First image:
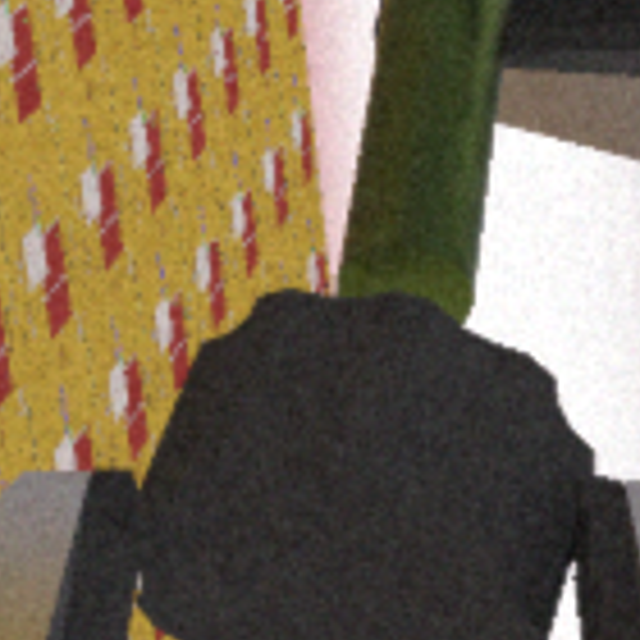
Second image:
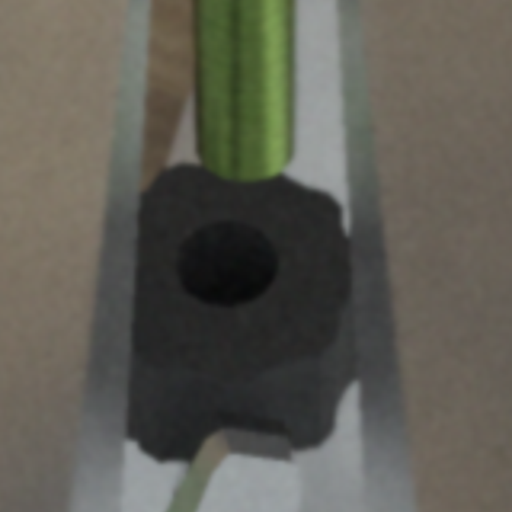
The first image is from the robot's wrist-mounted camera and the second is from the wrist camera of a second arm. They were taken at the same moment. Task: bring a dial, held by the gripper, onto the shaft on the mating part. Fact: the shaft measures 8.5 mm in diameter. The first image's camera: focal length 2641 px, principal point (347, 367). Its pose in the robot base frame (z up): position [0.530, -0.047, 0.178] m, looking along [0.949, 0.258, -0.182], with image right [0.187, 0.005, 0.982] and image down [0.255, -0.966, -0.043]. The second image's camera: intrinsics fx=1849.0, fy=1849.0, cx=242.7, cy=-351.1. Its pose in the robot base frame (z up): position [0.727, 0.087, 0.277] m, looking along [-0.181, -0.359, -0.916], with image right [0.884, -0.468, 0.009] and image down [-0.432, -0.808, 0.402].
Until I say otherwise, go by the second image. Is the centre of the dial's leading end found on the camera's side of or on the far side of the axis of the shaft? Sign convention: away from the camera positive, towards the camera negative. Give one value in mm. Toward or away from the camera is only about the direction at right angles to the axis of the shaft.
-0.8
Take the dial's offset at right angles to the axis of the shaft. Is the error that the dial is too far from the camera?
No
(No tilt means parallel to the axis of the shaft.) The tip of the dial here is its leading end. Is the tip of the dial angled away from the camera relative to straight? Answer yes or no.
no
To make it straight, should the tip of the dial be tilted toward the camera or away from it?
The tip should be tilted 9° away from the camera.
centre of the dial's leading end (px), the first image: (392, 426)
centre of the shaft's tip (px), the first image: (405, 295)
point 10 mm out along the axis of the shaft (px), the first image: (386, 419)
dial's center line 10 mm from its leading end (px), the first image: (344, 563)
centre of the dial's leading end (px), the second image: (226, 262)
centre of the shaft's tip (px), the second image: (245, 145)
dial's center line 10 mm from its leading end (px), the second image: (228, 334)
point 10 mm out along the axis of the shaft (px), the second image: (246, 237)
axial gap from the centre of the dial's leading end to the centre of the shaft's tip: 12.0 mm
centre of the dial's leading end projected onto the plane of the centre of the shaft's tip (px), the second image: (225, 152)
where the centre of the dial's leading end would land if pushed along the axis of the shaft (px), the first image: (414, 275)
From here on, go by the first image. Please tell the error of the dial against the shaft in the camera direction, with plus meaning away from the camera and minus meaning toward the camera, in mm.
-1.8 mm
